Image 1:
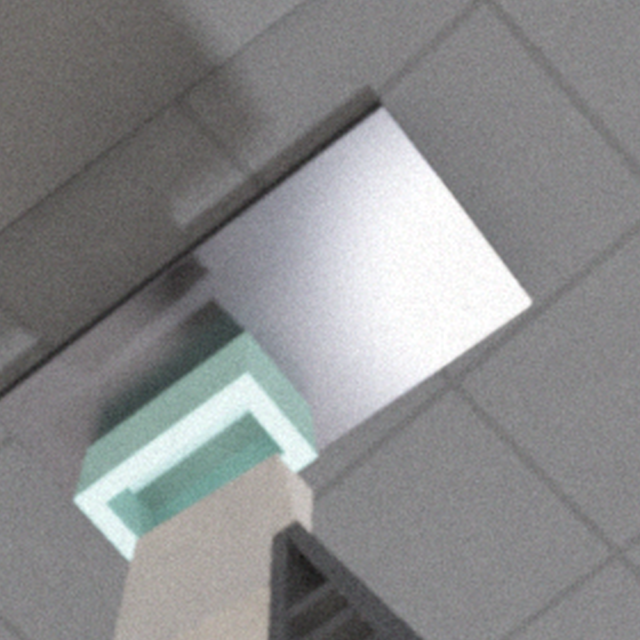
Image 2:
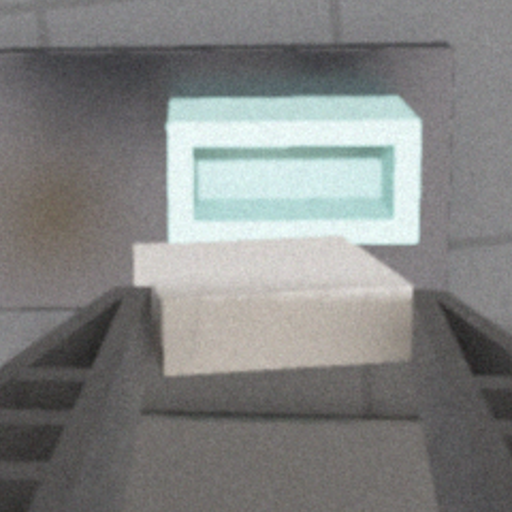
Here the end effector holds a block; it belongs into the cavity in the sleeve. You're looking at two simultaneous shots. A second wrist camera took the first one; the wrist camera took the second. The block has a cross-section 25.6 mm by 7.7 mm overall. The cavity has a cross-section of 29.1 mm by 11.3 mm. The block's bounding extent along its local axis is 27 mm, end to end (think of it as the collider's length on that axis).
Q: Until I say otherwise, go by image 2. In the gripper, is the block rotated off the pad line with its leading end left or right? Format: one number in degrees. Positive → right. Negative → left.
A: -12
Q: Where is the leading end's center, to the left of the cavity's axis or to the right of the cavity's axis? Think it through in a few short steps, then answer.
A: Leading end at (238, 270), cavity at (293, 183)
Gap along the axis ≈ 28.7 mm
Pushed straight in, it lands at (231, 208)
Its miss has a component of 65.8 px left
Scale that way ≈ 6.92 px/mm
Offset = 65.8 / 6.92 = 9.5 mm
Answer: left
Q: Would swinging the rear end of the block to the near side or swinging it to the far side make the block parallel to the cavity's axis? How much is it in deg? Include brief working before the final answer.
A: Leading end at (238, 270)
20 mm back along its center line: (273, 312)
If it were straight, that would be at (245, 329)
The difference has a component of 10.8 px to the near side
At about 8.98 px/mm, that's 10.8 / 8.98 = 1.2 mm
Its rear end leans asin(1.2 / 20) = 3° that way, so its leading end points to the far side
Answer: far side, 3°
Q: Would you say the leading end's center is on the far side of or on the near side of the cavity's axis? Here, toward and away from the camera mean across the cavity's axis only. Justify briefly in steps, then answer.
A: Image 2: leading end at (238, 270), cavity at (293, 183)
Image 1: leading end at (221, 515), cavity at (194, 478)
Let g be the gap along the axis, d the offset away from image 2's camera, and s the offset to the right in image 2
s ≈ -9.5 mm
In image 2 it looks 8.0 mm out along the axis: 0.26 g + 0.96 d + 0.1 s = 8.0
In image 1 it looks 4.9 mm out along the axis: 0.44 g - 0.52 d + 0.73 s = 4.9
Solving: g = 28.7 mm, d = 1.5 mm
Answer: far side
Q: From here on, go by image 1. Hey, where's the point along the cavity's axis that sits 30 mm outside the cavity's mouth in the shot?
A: (187, 572)
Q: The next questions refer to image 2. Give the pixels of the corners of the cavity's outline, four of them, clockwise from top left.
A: (192, 146), (395, 144), (394, 220), (193, 222)
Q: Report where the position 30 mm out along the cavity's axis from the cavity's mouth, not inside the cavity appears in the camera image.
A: (313, 244)
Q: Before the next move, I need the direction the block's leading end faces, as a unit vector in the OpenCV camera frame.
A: [-0.13, -0.10, 0.99]
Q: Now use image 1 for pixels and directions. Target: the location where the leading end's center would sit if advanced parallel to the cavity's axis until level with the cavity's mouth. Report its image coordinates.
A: (224, 431)
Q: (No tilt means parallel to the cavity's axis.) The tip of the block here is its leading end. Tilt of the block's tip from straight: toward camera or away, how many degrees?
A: Toward, 10°
